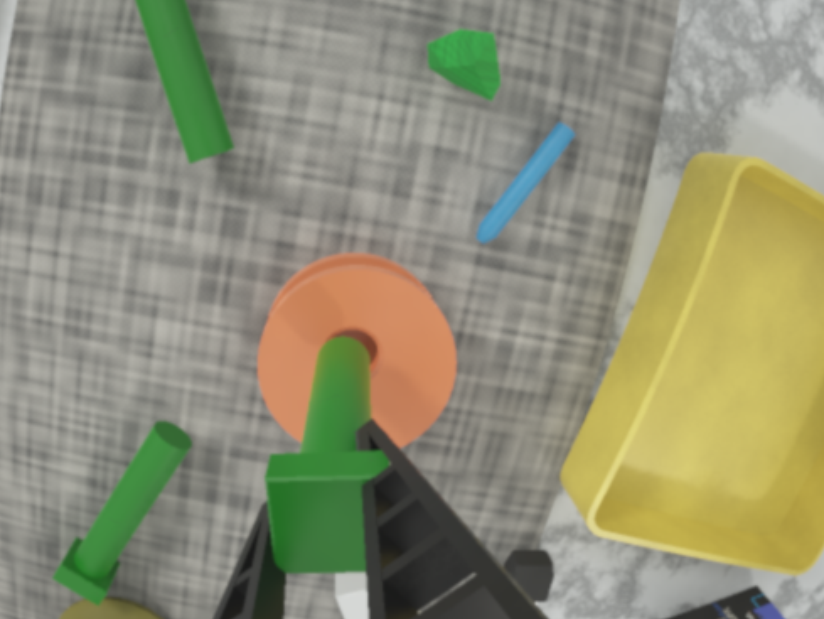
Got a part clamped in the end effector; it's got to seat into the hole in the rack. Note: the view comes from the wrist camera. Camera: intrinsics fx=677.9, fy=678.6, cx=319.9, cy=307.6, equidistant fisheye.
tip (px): (343, 362)
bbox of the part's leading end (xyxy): [316, 336, 369, 386]
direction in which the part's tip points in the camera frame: [0.06, -0.29, 0.95]
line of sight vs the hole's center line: 18.5 degrees
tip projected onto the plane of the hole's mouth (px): (342, 349)
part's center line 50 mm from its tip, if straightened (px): (348, 439)

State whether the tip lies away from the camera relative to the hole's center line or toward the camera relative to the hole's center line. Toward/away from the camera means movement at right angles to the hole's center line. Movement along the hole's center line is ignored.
toward

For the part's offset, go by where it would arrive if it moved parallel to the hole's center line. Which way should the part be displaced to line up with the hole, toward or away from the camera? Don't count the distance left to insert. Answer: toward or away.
away

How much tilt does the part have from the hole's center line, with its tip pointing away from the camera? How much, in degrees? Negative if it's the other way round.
-2.4

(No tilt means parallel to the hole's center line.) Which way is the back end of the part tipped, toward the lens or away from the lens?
Away from the lens

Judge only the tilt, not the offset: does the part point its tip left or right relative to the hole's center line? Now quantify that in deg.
right, 3.1 degrees

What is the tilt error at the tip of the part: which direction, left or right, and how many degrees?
Right, 3.1°
